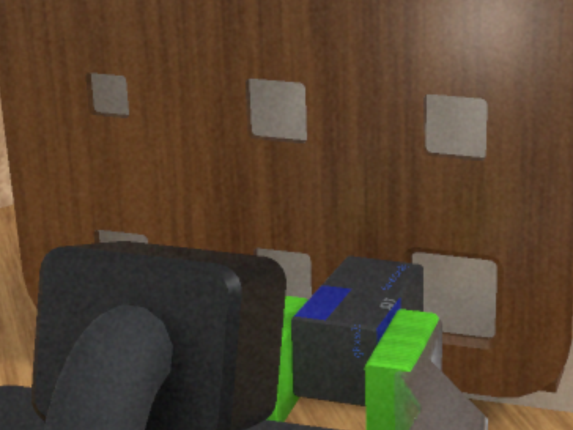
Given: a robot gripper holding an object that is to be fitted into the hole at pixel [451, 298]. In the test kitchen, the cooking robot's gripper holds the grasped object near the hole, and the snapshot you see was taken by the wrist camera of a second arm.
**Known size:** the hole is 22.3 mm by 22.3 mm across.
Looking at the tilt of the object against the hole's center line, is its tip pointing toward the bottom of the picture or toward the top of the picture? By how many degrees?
2° down

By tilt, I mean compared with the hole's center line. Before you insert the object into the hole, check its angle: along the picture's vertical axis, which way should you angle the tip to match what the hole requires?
Up

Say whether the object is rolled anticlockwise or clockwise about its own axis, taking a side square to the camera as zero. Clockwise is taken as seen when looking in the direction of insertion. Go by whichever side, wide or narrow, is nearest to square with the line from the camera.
Anticlockwise

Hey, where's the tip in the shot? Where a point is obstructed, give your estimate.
[385, 296]

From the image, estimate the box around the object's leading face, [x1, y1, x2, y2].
[348, 257, 422, 335]

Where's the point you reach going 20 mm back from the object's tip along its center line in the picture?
[360, 328]

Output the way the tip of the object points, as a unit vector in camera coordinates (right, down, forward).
[0.25, -0.36, 0.90]

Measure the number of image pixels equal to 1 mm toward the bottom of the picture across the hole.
3.6

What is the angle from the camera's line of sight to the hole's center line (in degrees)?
29

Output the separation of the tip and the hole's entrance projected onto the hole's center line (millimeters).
1.6

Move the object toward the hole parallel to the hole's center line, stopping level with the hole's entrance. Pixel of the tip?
[386, 293]

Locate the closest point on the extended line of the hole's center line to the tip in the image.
[450, 301]

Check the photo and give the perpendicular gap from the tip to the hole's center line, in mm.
17.2
